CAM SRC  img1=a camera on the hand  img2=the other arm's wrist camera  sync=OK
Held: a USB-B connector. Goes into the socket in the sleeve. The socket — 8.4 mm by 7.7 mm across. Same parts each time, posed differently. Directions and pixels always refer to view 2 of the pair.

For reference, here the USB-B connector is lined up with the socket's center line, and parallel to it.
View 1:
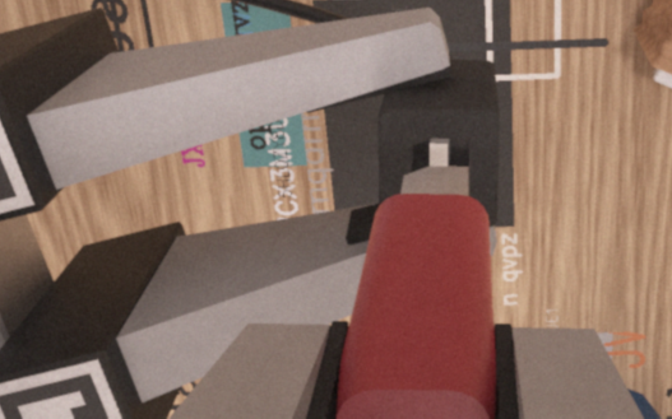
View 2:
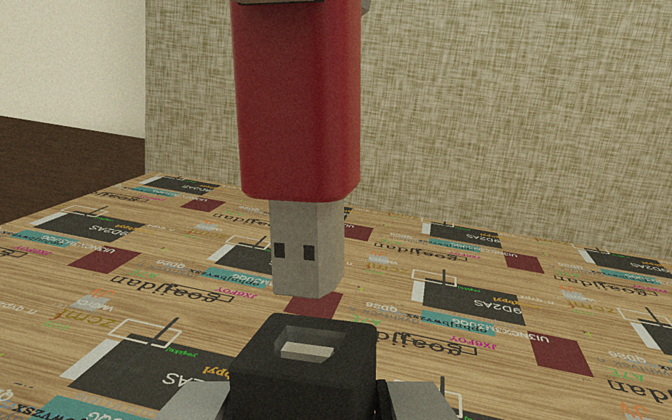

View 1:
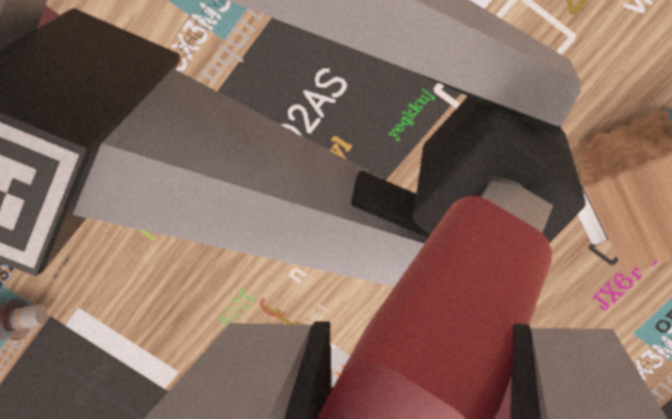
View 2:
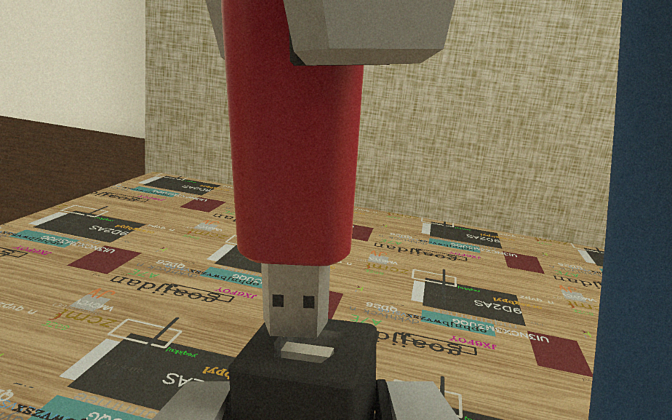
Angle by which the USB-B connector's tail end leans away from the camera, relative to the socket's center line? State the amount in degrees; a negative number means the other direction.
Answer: -14
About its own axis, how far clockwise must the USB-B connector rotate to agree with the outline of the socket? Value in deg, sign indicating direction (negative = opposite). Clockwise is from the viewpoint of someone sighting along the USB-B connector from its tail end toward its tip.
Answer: +14

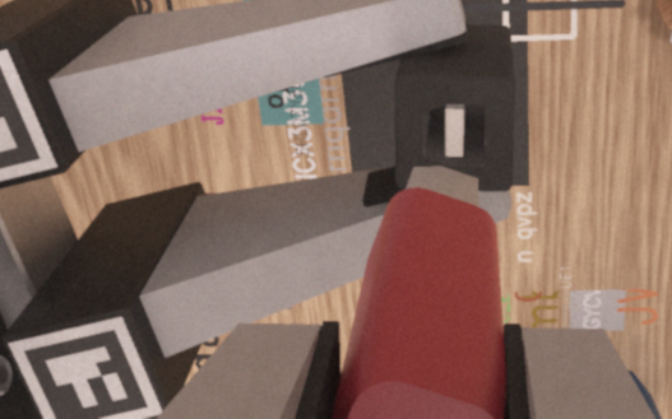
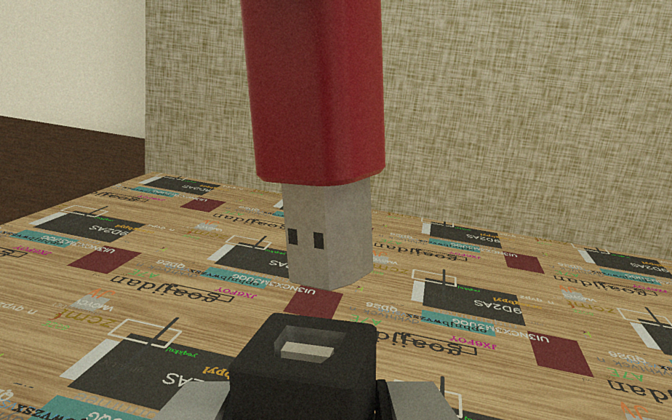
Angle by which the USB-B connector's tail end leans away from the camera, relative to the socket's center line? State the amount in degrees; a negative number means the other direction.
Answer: +2
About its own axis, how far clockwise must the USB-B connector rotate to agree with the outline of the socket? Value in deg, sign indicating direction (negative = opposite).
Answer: -19

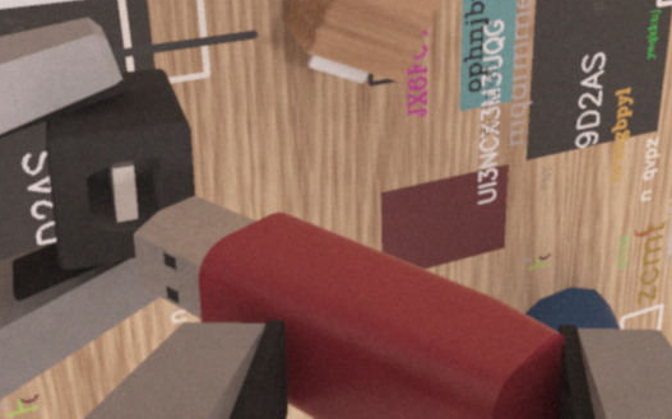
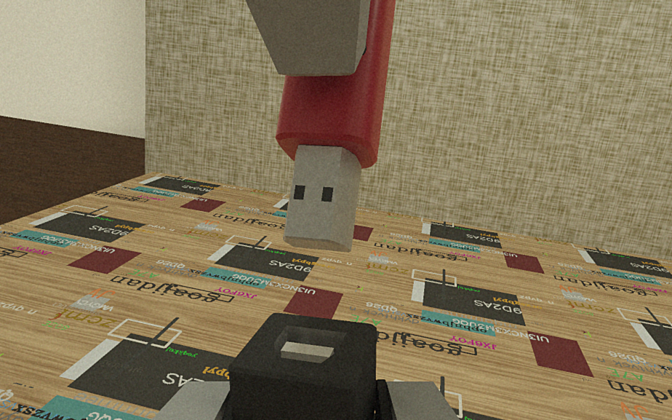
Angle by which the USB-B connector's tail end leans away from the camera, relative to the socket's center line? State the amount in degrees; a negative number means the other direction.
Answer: +28
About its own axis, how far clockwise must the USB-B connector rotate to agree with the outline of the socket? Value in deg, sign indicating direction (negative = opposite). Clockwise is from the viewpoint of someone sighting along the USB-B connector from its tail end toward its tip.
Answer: +1
